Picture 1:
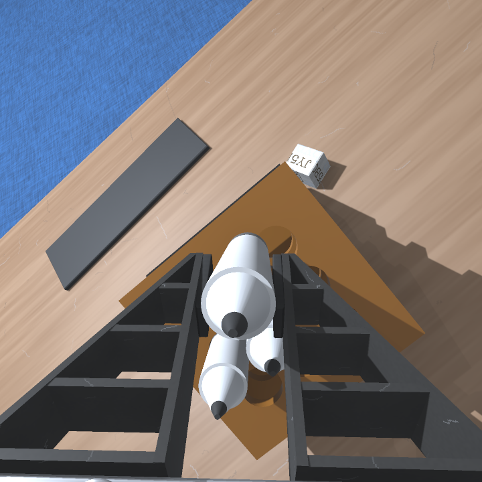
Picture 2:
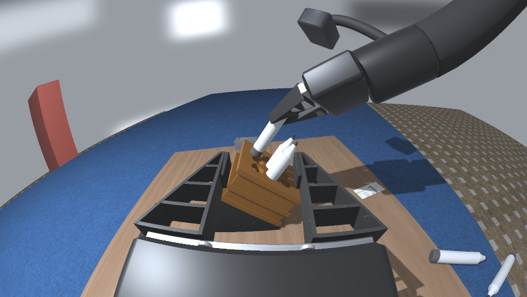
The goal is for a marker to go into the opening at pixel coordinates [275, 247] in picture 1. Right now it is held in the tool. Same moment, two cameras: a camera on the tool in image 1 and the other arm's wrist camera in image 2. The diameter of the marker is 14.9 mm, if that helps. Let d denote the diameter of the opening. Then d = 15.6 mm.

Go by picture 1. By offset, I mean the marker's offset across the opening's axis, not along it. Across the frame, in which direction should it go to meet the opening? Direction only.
right

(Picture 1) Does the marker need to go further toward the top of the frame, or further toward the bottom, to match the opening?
Further toward the top

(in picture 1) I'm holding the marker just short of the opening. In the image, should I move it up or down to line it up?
up

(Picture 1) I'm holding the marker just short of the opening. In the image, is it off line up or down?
down
